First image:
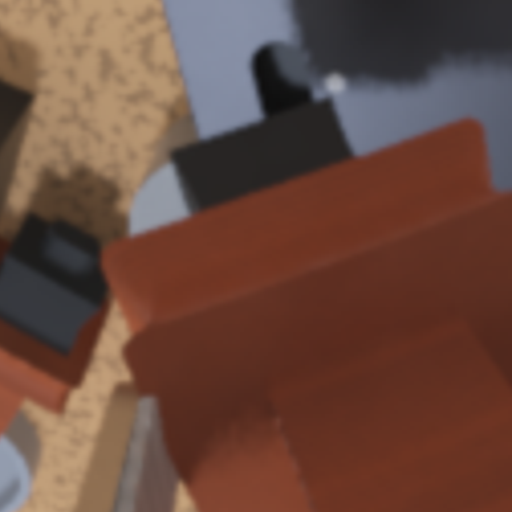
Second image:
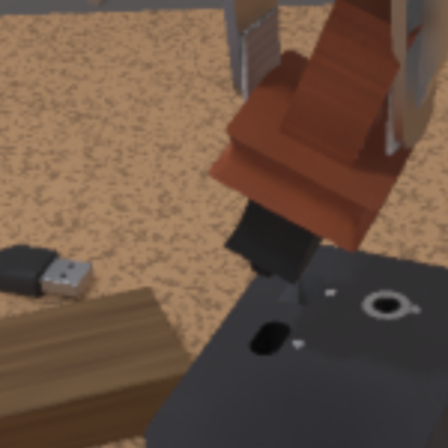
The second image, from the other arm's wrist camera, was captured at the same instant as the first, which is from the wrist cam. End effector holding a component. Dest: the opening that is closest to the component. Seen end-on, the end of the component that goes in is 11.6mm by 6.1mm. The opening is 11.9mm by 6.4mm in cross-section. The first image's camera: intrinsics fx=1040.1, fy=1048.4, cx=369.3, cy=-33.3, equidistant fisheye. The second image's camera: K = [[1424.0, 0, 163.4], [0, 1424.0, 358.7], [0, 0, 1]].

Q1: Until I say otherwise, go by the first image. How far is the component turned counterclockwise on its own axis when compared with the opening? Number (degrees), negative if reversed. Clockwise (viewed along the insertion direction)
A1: 1
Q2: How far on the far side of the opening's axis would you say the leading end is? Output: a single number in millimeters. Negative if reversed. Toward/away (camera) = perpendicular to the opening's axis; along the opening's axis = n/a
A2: 0.0
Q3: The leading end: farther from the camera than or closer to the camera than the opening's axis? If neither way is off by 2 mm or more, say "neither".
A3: neither
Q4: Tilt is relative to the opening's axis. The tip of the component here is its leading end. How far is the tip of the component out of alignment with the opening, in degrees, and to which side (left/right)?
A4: 21 degrees, left
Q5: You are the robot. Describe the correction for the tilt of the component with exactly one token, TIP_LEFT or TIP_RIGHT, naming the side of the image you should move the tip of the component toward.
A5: TIP_RIGHT
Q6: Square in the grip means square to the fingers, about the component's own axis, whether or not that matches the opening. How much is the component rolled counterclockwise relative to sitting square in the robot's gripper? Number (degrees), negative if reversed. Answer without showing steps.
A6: 11
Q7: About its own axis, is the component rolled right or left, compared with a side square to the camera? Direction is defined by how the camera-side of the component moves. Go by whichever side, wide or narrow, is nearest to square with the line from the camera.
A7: right
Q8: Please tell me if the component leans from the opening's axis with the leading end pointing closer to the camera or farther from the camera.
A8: farther
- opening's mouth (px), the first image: (283, 88)
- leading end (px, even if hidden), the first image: (259, 182)
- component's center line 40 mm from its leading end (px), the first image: (413, 481)
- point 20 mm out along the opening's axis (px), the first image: (258, 188)
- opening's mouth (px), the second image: (270, 338)
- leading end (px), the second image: (268, 258)
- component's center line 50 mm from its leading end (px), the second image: (363, 53)
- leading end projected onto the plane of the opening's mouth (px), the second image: (270, 338)
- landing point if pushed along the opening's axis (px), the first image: (283, 88)
